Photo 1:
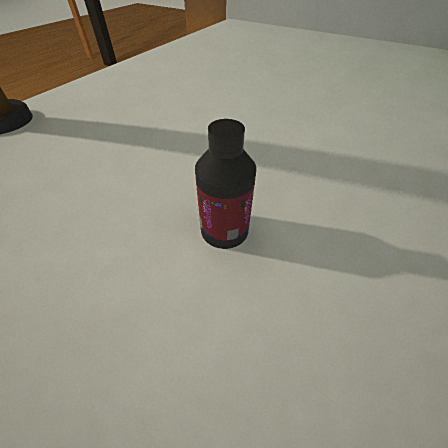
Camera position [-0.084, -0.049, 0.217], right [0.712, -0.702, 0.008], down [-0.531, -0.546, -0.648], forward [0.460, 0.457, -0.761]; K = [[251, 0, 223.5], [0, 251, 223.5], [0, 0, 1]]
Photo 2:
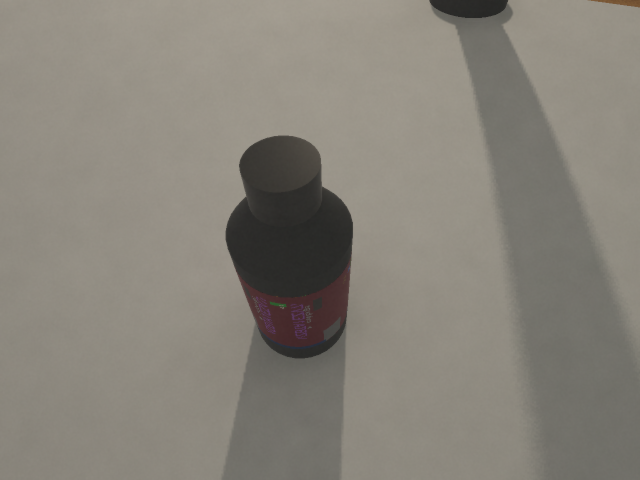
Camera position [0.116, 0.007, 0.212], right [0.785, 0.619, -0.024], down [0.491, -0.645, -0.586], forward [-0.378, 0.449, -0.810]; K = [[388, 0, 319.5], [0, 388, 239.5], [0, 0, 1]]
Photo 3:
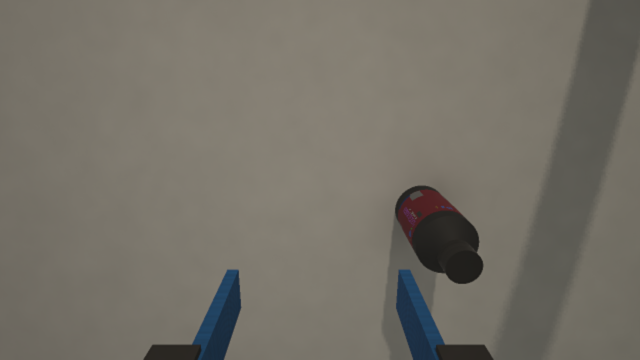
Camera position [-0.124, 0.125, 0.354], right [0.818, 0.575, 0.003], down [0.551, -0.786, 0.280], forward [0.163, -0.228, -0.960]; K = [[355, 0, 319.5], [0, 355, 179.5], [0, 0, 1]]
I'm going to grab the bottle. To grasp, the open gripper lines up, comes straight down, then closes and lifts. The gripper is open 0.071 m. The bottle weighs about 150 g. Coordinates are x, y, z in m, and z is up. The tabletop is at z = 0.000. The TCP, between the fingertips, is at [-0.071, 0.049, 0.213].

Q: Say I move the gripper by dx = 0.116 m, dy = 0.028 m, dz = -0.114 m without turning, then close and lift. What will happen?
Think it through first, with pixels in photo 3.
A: Open fingertips: [413, 254] and [502, 254]
Their height above the table: 0.099 m
Way in: clear.
The fingers overlap it by 0.022 m from their tips.
Width at the pads: 0.029 m
Once gripped, the pads press on it about 20° from head-on.
Weight: about 150 g
Center of mass: [434, 228], 0.001 m horizontally from the middle of where it's gripped
The pads can hold that.
Answer: It's held firmly, and lifts cleanly.

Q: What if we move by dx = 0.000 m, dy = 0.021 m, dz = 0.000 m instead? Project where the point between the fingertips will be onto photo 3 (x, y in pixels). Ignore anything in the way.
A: [346, 252]

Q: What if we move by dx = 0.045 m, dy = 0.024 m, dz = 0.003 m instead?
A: [429, 303]

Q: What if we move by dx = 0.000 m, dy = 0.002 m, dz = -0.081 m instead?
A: [320, 216]

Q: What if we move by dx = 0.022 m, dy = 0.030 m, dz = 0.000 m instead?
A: [398, 263]

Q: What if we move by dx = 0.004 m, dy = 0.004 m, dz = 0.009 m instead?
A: [332, 296]

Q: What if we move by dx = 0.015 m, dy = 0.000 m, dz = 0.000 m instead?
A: [345, 303]
